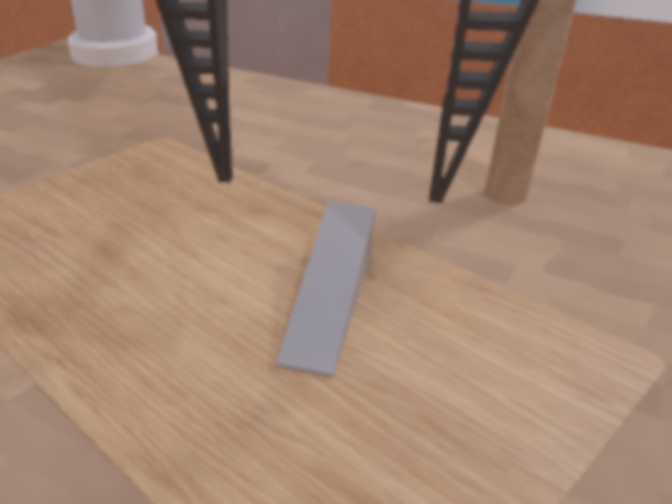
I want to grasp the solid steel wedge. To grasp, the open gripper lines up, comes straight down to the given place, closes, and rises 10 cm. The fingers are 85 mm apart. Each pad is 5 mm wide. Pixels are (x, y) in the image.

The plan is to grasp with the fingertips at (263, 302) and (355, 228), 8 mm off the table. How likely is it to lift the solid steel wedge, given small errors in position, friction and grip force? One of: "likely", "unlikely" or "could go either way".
unlikely
